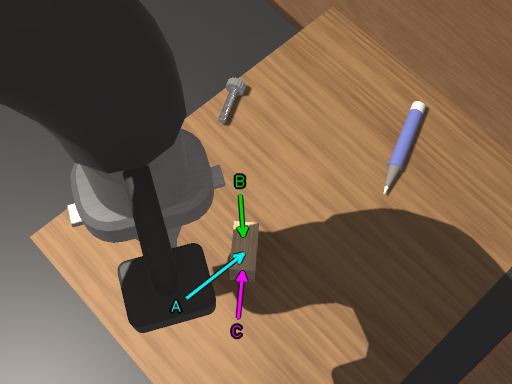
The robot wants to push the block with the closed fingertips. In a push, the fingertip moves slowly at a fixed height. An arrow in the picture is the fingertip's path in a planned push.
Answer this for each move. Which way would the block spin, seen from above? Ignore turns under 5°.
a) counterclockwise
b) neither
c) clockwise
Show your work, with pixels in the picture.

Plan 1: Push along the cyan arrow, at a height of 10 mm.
Center of mass: (244, 251)
Path: (187, 297) to (243, 254)
The line of the push goes through the center of mass.
The fingertip meets that side 45° from head-on, so it slides along it, and the force ends up right of the center of mass.
That turns it counterclockwise.
Answer: a
